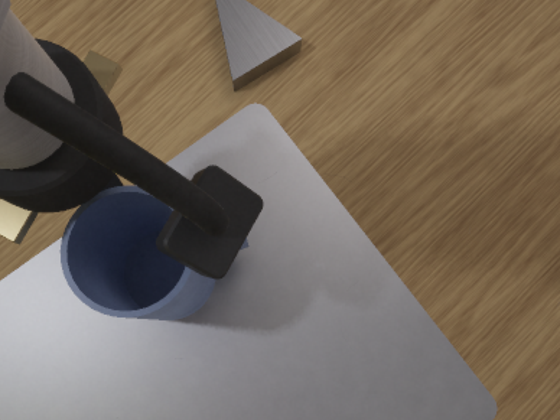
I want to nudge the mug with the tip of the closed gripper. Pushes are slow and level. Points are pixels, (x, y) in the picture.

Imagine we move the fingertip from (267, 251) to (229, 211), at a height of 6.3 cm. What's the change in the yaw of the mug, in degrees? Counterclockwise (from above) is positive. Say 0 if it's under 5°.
19
